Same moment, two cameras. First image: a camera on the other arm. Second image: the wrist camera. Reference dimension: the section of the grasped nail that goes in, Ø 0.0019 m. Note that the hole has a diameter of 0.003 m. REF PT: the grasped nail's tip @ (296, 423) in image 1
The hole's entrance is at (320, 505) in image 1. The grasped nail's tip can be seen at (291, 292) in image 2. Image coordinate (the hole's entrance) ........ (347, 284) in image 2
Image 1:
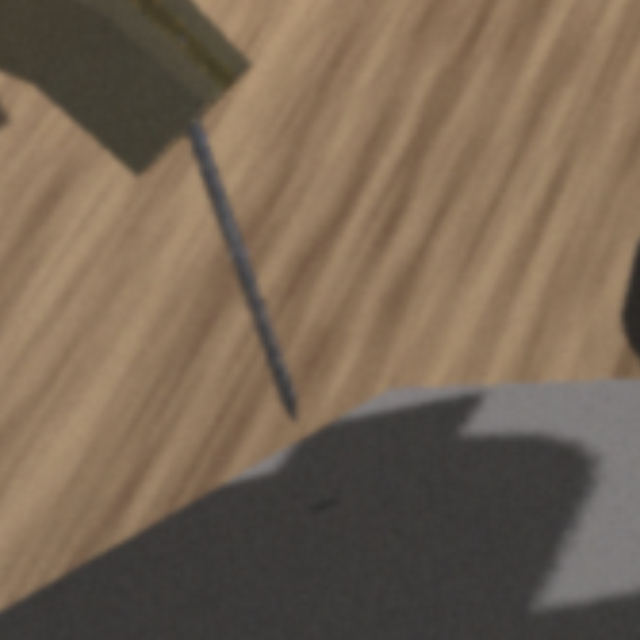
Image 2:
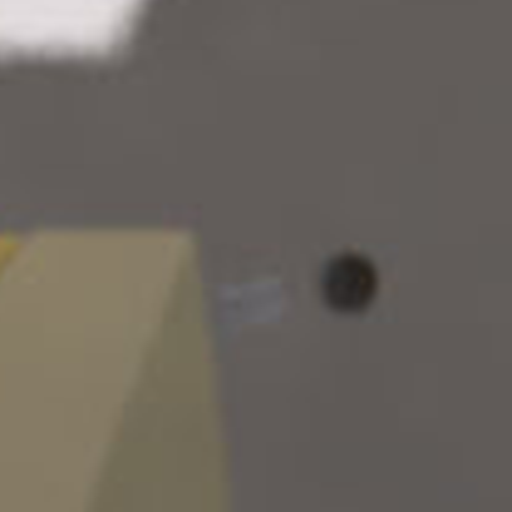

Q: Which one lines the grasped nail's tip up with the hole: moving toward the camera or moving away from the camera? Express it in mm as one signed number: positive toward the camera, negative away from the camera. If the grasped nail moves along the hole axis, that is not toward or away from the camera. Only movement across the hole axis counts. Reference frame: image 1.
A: -0.2

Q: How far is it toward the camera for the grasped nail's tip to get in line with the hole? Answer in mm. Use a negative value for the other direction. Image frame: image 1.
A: -0.2

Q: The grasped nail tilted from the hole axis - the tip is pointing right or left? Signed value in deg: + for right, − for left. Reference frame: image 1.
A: 0

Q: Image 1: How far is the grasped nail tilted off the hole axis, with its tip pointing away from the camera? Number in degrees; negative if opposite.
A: 0

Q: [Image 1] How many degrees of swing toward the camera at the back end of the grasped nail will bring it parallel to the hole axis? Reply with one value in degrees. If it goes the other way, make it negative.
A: 0
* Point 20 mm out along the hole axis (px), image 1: (253, 316)
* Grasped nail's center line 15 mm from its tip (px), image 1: (246, 280)
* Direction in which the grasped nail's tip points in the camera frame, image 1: [0.33, 0.94, 0.09]
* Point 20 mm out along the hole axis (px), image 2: (197, 334)
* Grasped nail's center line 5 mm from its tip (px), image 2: (253, 304)
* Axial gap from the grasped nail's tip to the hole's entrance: 8.6 mm
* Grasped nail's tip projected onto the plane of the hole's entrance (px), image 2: (348, 274)
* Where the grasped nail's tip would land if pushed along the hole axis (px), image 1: (325, 504)

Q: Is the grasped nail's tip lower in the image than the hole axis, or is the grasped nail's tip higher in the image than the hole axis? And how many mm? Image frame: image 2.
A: 0.5 mm higher
